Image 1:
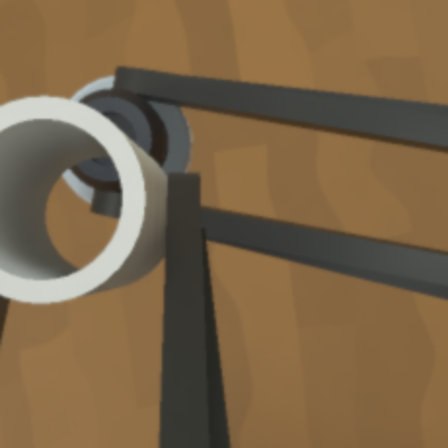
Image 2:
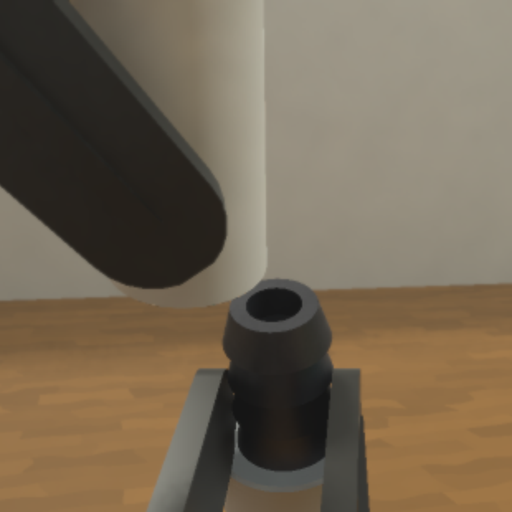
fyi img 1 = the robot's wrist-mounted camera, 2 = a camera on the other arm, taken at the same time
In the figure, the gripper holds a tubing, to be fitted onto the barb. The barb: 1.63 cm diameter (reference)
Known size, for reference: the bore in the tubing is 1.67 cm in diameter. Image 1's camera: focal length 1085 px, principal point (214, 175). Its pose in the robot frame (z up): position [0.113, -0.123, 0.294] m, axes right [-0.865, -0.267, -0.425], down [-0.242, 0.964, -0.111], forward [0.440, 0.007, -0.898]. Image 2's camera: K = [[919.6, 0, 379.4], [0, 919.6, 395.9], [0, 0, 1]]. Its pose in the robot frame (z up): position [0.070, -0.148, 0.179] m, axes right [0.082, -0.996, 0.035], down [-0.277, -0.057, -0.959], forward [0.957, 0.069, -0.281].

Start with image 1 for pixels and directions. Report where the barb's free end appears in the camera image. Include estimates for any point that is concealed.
(109, 139)
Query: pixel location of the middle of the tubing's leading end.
(103, 215)
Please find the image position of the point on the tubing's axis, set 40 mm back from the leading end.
(49, 201)
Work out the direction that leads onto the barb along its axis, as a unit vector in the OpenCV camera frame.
[-0.01, 0.00, 1.00]
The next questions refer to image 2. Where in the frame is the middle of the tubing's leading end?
(188, 266)
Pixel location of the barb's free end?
(274, 304)
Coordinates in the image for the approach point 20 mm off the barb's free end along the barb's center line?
(262, 180)
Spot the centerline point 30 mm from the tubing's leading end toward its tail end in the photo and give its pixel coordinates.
(171, 42)
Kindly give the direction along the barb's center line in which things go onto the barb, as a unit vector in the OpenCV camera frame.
[0.00, 0.73, 0.68]
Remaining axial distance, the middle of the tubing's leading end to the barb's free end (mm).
8 mm
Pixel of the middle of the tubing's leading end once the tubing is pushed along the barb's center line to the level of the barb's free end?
(196, 312)
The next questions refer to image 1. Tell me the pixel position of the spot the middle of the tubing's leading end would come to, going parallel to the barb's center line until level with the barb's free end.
(108, 212)
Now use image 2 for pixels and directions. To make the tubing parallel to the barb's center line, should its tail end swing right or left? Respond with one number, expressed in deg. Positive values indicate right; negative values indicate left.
-5
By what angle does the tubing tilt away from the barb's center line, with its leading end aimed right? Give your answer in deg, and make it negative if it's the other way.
-5
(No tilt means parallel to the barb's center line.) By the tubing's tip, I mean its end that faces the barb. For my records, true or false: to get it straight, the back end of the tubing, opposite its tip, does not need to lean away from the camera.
True
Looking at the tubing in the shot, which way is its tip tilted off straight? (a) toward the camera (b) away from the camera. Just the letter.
a
